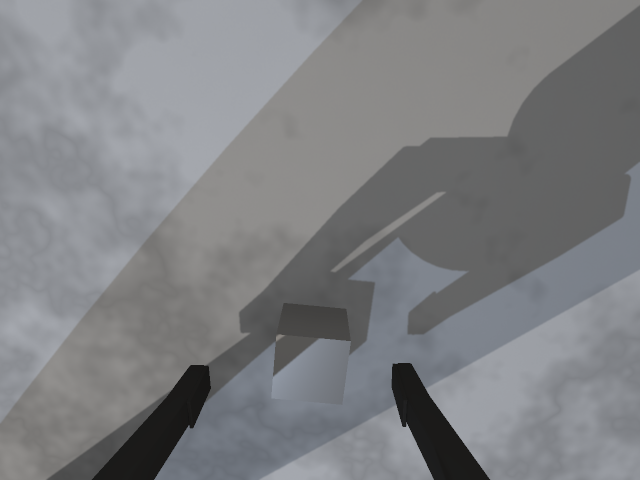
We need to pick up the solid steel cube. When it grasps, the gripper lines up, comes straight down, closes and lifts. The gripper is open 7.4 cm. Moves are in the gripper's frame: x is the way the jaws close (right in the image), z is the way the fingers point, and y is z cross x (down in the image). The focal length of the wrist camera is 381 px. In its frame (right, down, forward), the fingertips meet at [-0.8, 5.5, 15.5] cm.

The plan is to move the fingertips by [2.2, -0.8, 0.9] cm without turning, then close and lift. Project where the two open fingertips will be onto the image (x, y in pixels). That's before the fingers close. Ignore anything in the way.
[267, 346] and [442, 344]

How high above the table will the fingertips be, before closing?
1.5 cm

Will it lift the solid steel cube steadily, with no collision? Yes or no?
Yes

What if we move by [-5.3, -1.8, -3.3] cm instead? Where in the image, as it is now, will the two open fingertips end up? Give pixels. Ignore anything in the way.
[5, 392] and [241, 390]

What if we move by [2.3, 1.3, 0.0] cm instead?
[268, 404] and [446, 403]
